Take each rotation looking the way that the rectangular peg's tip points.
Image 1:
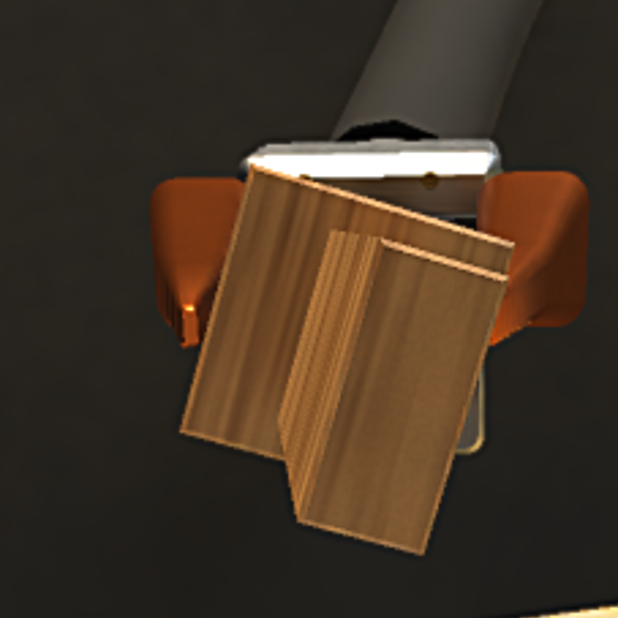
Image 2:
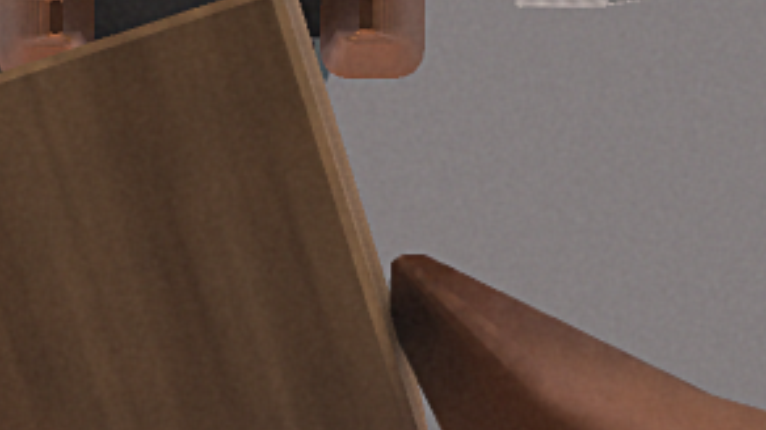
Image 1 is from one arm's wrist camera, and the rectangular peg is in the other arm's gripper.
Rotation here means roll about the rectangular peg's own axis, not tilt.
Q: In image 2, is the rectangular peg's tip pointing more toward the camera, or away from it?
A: Away
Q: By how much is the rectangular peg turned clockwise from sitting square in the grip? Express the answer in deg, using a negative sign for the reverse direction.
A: -17
